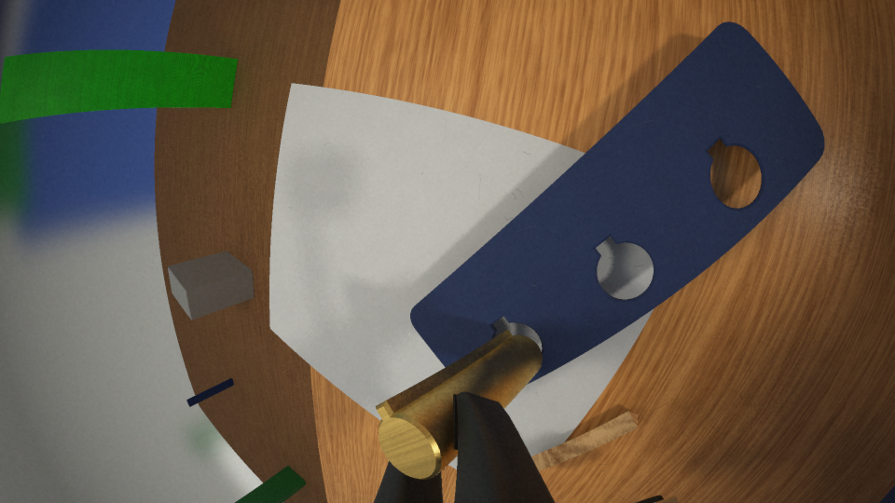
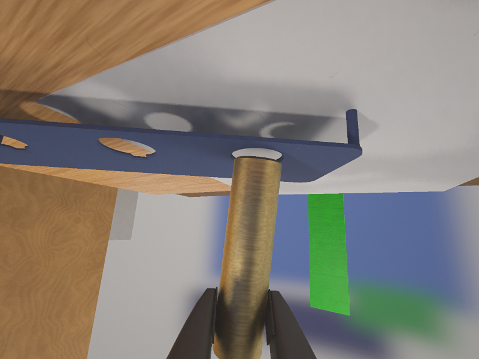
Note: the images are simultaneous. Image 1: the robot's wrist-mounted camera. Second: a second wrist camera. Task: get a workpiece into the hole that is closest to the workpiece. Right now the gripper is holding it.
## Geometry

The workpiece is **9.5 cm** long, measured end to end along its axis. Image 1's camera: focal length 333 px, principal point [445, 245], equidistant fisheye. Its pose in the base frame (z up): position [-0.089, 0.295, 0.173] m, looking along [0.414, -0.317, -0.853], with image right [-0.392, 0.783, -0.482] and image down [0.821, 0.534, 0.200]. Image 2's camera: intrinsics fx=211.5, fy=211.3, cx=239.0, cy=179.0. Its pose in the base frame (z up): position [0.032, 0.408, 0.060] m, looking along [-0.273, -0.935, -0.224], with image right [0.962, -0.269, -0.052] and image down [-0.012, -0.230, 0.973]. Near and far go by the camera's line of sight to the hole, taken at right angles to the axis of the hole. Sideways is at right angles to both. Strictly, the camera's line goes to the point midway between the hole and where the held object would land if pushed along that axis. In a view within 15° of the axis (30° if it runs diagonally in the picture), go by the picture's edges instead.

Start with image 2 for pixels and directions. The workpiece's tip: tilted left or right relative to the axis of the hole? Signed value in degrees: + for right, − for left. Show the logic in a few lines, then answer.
Tip at [258, 160]
50 mm back along its center line: [247, 257]
If it were straight, that would be at [254, 262]
The difference has a component of 8.0 px left
At about 2.07 px/mm, that's 8.0 / 2.07 = 3.9 mm
Its back end leans asin(3.9 / 50) = 4° that way, so its tip points right
Answer: +4
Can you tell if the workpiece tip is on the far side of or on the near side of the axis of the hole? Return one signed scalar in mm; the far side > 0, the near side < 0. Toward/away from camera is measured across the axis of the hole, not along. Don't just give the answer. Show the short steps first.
Image 2: tip at [258, 160], hole at [256, 158]
Image 1: tip at [520, 356], hole at [516, 346]
Let g be the gap along the axis, d the offset away from image 2's camera, and s the offset to the right in image 2
s ≈ 0.8 mm
In image 2 it looks 1.1 mm out along the axis: 0.95 g + 0.32 d = 1.1
In image 1 it looks 4.9 mm across the axis (right is positive): -0.97 d - 0.25 s = 4.9
Solving: g = 2.9 mm, d = -5.3 mm
Answer: -5.3
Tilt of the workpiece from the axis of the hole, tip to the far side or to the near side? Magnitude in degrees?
Near side, 10°
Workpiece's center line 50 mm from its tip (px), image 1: [476, 394]
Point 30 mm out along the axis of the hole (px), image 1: [496, 375]
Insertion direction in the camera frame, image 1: [0.48, -0.20, 0.85]
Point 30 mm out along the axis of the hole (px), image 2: [254, 213]
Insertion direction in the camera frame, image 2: [0.05, -0.97, 0.22]
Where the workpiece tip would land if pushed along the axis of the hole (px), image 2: [258, 154]
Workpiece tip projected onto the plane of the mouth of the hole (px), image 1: [522, 353]
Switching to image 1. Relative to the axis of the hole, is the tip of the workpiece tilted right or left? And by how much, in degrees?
Right, 8°
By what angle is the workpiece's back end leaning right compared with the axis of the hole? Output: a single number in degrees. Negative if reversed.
-8
